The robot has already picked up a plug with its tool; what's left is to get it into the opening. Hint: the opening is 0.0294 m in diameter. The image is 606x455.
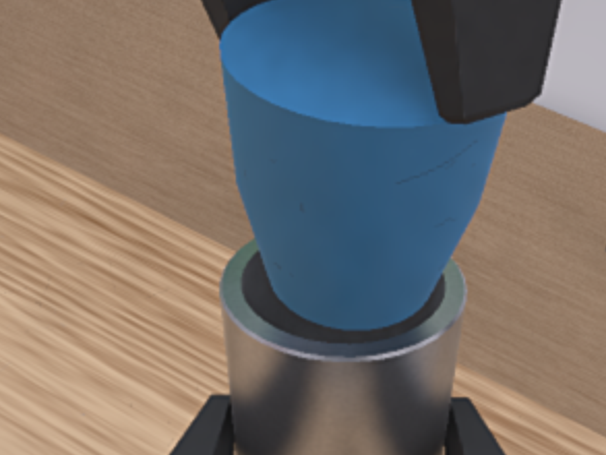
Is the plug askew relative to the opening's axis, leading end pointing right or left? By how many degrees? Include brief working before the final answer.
Leading end at [351, 270]
30 mm back along its center line: [369, 53]
If it were straight, that would be at [358, 39]
The difference has a component of 11.2 px right
At about 9.45 px/mm, that's 11.2 / 9.45 = 1.2 mm
Its tail end leans asin(1.2 / 30) = 2° that way, so its leading end points left
So: Left, 2°
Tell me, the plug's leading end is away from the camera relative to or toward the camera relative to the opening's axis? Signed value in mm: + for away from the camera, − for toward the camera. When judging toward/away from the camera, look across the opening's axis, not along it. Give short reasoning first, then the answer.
Leading end at [351, 270], opening at [343, 278]
Gap along the axis ≈ 5.4 mm
Pushed straight in, it lands at [350, 303]
Its miss has a component of 24.5 px toward the camera
Scale that way ≈ 4.14 px/mm
Offset = 24.5 / 4.14 = 5.9 mm
So: -5.9
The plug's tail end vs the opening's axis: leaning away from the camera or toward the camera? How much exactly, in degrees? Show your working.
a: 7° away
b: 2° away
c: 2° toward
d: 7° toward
If it were straight, the plug would be seen about 56° from end-on
It's seen about 49° from end-on
Its tail end leans 56 - 49 = 7° toward the camera, so its leading end points away from the camera
So: d
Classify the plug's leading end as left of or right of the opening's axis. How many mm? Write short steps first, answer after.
Leading end at [351, 270], opening at [343, 278]
Gap along the axis ≈ 5.4 mm
Pushed straight in, it lands at [350, 303]
Its miss has a component of 7.4 px right
Scale that way ≈ 7.1 px/mm
Offset = 7.4 / 7.1 = 1.0 mm
So: Right, 1.0 mm
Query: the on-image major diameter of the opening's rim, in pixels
204 px
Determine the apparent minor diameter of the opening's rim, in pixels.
117 px
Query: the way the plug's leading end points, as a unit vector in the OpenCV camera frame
[-0.07, 0.70, 0.71]
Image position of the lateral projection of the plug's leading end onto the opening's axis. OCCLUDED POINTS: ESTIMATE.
[344, 246]
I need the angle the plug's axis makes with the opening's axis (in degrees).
8°
